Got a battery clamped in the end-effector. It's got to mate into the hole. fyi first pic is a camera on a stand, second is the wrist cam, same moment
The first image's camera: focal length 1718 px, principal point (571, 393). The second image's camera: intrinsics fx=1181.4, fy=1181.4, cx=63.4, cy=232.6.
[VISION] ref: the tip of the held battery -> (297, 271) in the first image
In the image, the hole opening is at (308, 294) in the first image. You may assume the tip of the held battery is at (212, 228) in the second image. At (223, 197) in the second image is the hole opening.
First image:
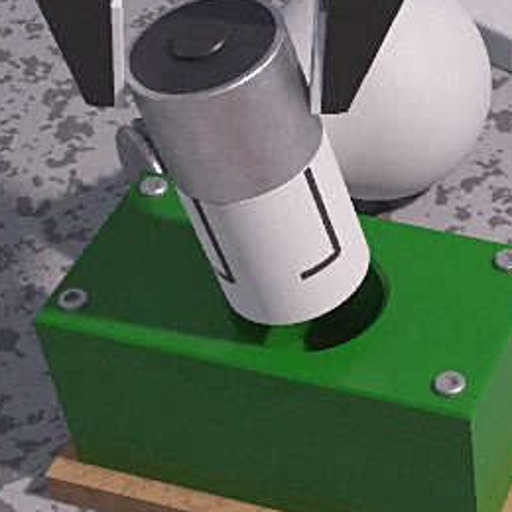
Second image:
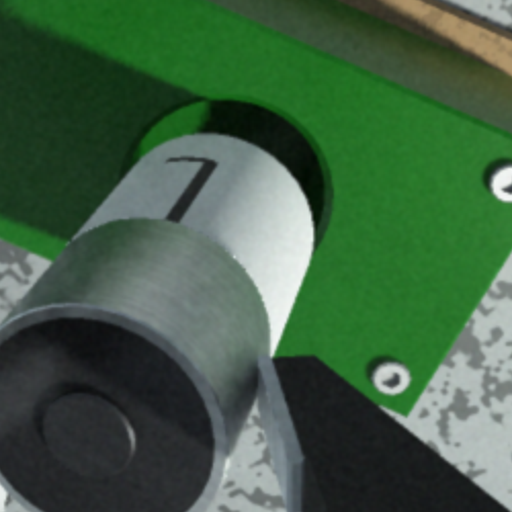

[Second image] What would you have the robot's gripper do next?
Swing the battery's tail end 9.6° to the right, pivoting on its tip. Move the battery 0.9 mm to the right and 1.7 mm toward the viewer. Then slide it straight in.
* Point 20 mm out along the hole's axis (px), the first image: (294, 209)
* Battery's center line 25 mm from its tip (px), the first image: (253, 164)
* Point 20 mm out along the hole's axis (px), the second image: (215, 257)
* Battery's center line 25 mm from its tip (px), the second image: (162, 312)
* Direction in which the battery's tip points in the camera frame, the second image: [0.33, -0.38, 0.86]
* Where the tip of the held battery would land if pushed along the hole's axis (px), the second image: (215, 208)
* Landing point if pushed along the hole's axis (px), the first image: (302, 300)
